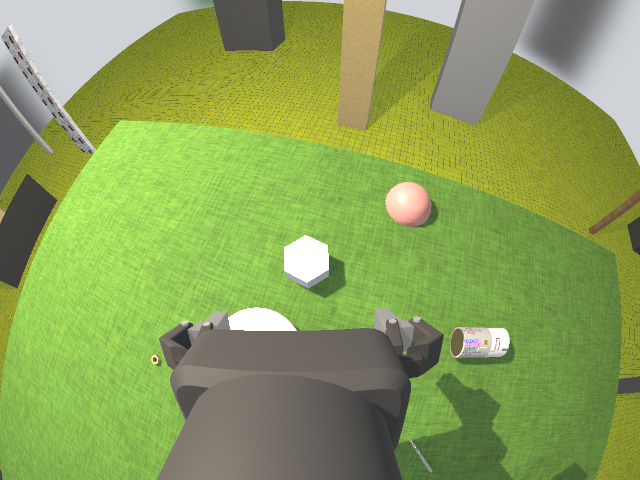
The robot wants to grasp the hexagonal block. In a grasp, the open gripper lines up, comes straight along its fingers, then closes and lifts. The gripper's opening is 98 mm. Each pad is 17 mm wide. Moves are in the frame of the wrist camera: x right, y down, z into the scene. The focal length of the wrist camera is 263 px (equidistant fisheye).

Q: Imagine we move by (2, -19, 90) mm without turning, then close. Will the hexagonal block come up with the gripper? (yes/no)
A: no

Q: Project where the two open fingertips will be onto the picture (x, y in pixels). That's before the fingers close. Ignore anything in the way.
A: (259, 277) and (358, 275)
